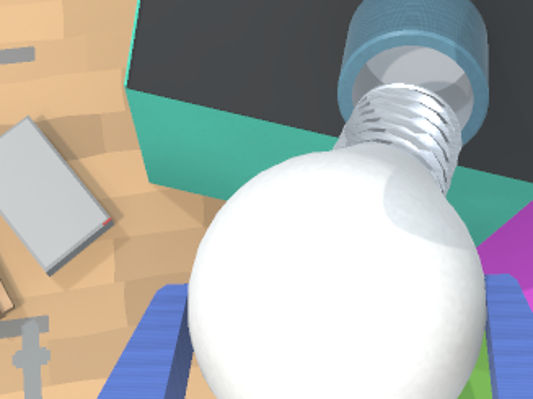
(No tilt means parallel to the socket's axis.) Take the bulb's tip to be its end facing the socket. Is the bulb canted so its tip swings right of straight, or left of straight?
Right
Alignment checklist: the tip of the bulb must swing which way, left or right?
left
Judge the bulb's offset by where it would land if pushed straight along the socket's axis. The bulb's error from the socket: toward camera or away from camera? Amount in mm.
Toward camera, 1 mm.
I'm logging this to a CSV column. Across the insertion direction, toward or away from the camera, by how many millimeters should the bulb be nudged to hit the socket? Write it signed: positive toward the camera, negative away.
-1
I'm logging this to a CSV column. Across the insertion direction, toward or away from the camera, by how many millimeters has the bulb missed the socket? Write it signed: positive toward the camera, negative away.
1
